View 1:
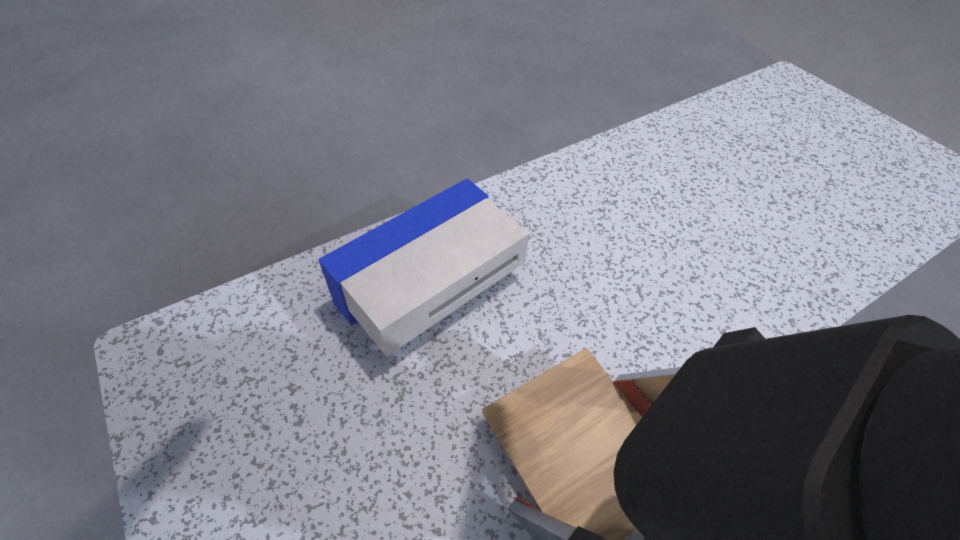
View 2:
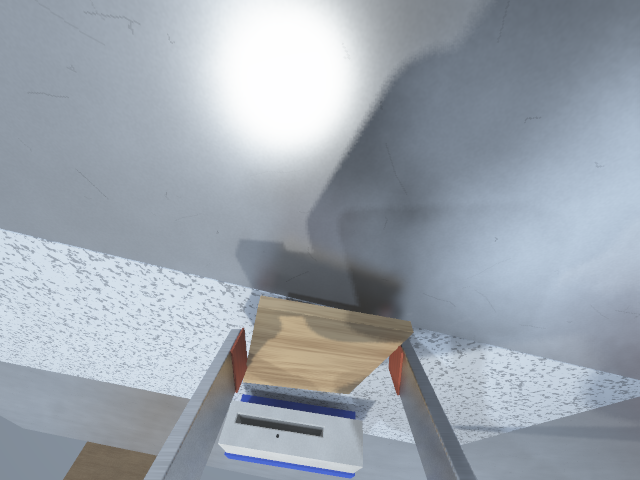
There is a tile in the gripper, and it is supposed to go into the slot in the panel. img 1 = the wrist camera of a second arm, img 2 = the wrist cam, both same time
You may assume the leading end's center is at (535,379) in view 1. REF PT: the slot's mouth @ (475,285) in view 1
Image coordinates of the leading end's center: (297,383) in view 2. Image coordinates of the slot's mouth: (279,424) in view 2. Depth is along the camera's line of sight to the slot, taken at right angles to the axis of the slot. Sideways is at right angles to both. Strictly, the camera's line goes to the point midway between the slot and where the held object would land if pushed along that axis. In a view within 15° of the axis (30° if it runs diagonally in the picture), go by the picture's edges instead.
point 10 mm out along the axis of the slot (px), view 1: (488,297)
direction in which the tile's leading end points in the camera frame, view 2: [-0.27, 0.72, 0.64]
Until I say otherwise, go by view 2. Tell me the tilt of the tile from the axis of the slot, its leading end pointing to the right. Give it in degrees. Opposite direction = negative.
-10
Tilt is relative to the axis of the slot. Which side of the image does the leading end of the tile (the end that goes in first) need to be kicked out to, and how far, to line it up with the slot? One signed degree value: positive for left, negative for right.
-10°
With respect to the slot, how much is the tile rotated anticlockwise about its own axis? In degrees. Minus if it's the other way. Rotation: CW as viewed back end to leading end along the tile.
+5
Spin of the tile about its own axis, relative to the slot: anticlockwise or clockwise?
anticlockwise
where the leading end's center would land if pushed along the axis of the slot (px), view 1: (462,304)
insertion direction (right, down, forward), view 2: [-0.09, 0.74, 0.67]
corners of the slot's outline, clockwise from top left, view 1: (429,313), (518,254), (517,260), (430,319)
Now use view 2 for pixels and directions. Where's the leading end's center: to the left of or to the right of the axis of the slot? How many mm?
right, 10 mm
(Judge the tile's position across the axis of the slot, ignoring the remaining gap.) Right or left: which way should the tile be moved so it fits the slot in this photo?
left
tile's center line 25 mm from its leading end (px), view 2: (308,366)
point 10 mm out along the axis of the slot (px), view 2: (279,421)
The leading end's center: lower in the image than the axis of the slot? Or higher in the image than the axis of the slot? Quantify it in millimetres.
higher, 8 mm
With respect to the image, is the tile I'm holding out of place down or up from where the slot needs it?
up
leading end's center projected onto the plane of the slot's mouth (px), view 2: (295,411)
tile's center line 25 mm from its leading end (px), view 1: (566,424)
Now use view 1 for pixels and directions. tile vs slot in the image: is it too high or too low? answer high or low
low
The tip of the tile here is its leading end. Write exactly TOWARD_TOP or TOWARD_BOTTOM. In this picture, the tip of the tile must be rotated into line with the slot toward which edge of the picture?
TOWARD_BOTTOM
